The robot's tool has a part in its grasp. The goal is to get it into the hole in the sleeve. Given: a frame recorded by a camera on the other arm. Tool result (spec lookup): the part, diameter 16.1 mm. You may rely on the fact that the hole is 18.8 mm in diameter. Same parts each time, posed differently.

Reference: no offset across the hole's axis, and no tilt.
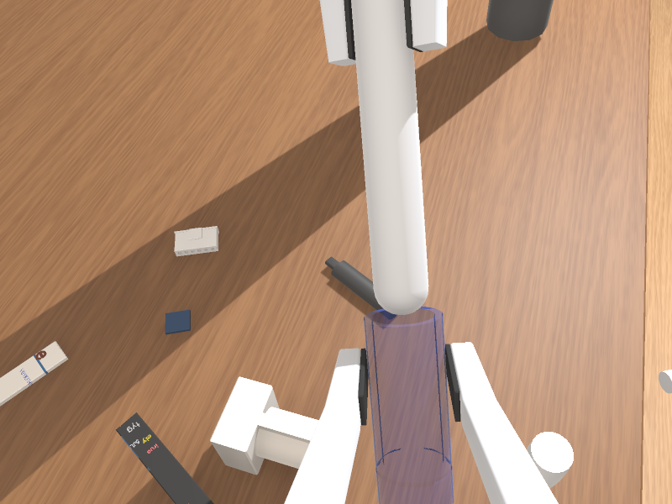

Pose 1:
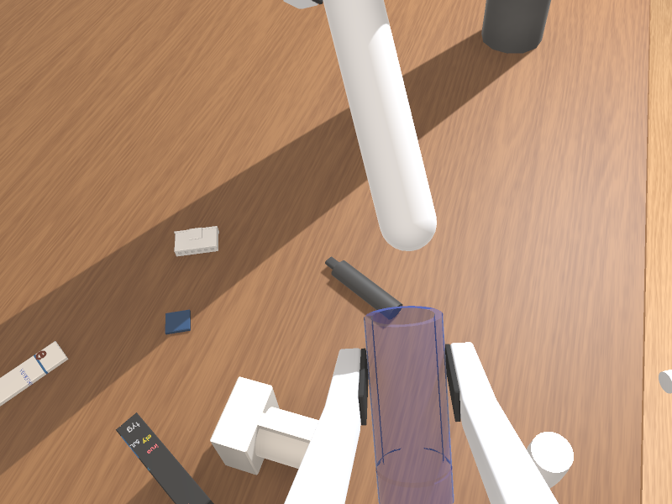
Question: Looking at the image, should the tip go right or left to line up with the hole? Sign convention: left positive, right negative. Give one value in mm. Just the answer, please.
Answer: 4.7

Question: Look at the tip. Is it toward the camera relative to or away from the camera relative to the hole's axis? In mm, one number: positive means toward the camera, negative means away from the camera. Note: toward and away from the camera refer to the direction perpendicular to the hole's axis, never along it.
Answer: 4.0
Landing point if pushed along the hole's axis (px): (419, 318)

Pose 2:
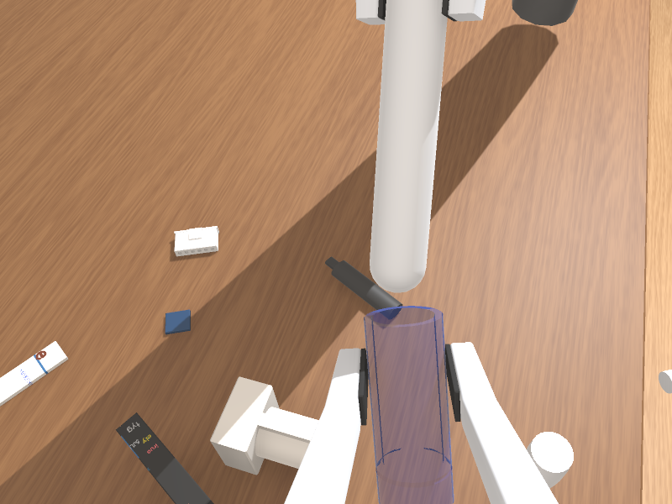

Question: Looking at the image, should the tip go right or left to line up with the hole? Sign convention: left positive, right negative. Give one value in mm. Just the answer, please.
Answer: -1.6

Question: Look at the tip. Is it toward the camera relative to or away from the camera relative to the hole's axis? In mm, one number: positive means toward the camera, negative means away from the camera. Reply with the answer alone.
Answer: 3.6
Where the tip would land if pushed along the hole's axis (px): (397, 319)

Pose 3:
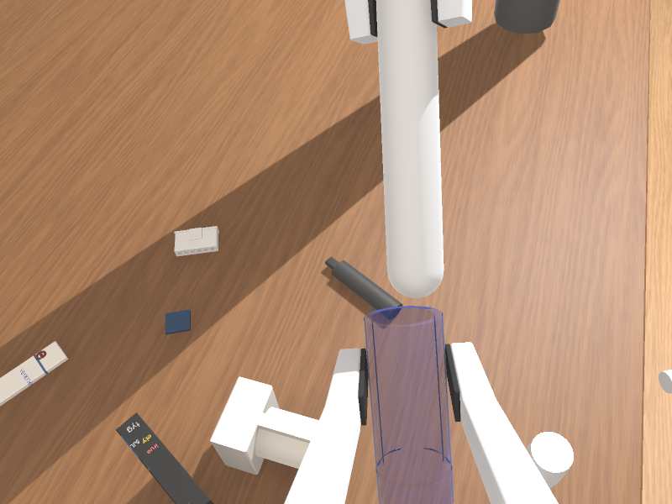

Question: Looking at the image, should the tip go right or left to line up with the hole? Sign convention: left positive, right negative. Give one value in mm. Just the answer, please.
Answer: 4.3

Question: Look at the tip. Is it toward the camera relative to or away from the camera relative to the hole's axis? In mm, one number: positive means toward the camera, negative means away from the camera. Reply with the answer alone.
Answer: 2.9
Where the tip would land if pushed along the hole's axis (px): (417, 317)

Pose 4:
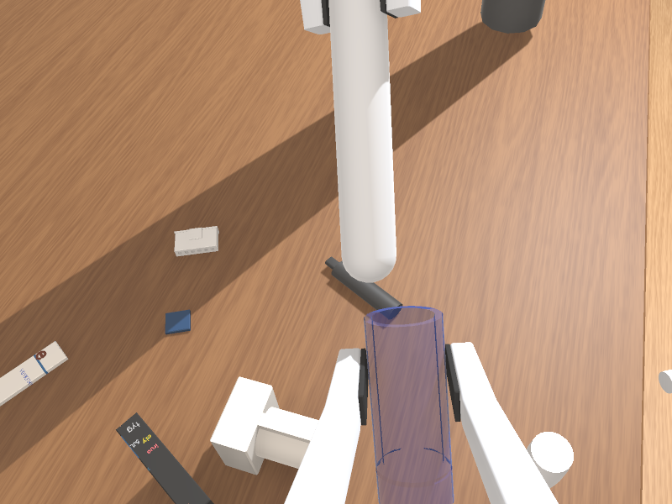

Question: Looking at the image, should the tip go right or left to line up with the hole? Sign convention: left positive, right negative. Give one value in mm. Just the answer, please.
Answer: -8.9

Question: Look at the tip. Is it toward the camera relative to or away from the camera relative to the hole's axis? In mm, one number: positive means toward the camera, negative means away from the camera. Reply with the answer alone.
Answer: -0.3
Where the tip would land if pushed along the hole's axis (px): (372, 317)

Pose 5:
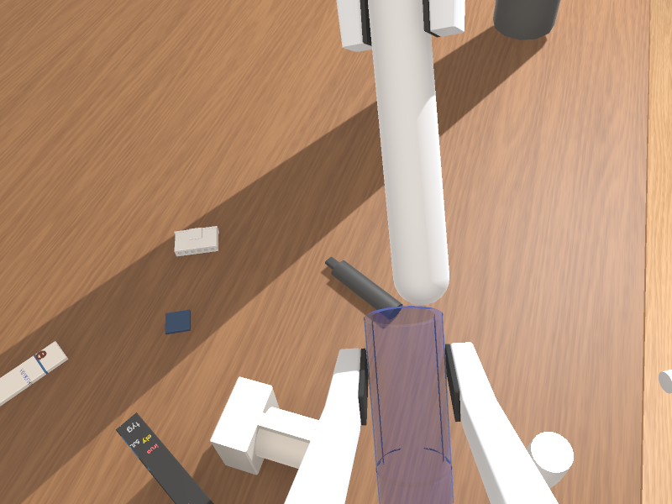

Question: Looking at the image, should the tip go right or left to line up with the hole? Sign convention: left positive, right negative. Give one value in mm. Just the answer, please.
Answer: 6.2

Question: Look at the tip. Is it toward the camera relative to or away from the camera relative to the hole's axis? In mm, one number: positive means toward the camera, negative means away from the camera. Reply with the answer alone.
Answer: 1.9
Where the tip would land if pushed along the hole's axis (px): (424, 316)
